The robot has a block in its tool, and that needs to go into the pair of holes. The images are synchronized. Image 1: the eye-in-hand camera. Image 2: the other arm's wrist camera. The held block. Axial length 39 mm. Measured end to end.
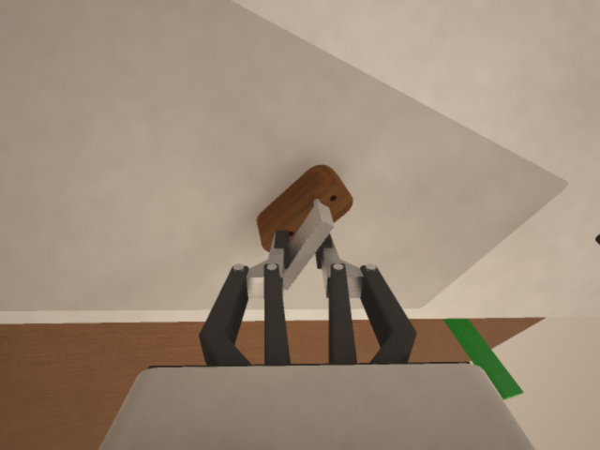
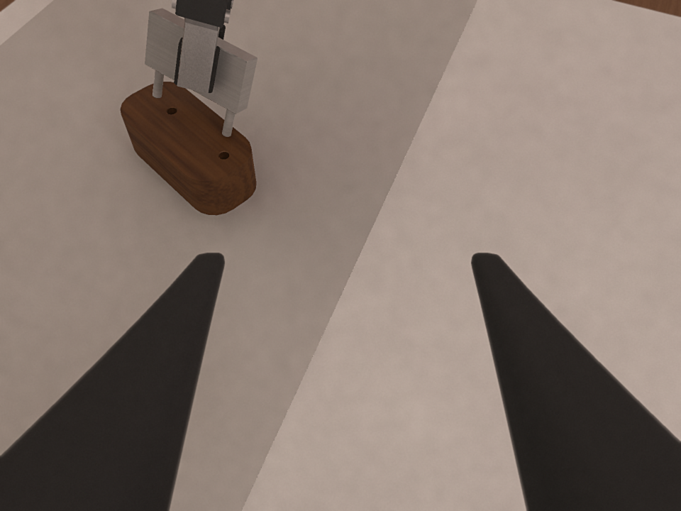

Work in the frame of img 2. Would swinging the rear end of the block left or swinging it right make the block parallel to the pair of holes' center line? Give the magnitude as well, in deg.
Left, 19.2°
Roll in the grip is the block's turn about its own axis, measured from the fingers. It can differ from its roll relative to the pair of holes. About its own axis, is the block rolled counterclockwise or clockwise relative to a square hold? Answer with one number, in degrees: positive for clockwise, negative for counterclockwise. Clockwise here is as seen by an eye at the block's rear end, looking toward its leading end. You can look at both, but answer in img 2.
29.9
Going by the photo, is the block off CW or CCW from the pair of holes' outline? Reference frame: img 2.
It's off 16.4° CCW.
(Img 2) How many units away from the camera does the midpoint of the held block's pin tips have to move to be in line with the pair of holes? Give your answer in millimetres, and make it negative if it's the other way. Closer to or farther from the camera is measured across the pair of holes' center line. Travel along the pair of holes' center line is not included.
-8
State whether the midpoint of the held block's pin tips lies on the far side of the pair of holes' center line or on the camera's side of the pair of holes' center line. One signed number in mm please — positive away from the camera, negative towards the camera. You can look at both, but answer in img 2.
8
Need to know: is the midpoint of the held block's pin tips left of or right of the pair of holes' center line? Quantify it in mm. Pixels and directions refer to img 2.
Left, 1 mm
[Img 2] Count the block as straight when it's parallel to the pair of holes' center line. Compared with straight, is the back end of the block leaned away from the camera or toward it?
Away from the camera
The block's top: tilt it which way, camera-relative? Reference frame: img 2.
Toward the camera.
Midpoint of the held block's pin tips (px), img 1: (301, 224)
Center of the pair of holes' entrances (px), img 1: (311, 216)
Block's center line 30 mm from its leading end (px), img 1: (302, 249)
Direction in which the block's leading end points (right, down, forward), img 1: [-0.02, -0.47, 0.88]
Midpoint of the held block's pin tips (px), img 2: (191, 115)
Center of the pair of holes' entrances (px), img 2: (197, 132)
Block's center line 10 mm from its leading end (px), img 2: (194, 96)
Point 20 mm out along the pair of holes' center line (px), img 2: (188, 97)
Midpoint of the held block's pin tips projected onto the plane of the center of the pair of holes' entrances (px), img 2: (192, 120)
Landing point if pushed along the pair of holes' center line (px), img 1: (300, 221)
